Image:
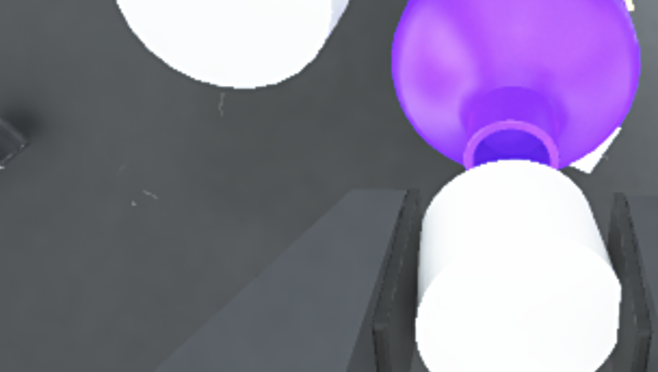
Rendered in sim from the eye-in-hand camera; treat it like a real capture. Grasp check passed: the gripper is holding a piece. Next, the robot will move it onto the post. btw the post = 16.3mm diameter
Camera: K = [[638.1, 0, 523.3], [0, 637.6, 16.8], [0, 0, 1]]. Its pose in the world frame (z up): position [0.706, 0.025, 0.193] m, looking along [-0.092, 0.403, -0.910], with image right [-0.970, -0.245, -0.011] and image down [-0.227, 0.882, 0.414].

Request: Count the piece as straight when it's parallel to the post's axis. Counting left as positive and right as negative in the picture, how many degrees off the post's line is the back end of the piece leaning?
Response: -8°
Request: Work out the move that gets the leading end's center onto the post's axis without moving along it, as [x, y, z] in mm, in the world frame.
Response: [-1.7, 7.7, 0.0]
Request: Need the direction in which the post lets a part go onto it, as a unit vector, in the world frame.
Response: [0.00, 0.00, -1.00]
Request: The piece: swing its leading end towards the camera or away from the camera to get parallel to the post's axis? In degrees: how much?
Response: towards, 7°
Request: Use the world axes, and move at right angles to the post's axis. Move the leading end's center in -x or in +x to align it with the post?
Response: -x
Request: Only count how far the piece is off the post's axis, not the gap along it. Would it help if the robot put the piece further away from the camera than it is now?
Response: Yes
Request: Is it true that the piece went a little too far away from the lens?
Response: No
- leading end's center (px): (507, 236)
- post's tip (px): (511, 161)
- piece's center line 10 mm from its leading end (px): (516, 290)
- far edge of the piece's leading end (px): (505, 307)
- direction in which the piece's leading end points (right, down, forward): [-0.13, -0.30, 0.94]
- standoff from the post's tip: 2.6 cm
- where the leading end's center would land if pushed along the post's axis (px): (512, 123)
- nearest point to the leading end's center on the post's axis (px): (506, 281)
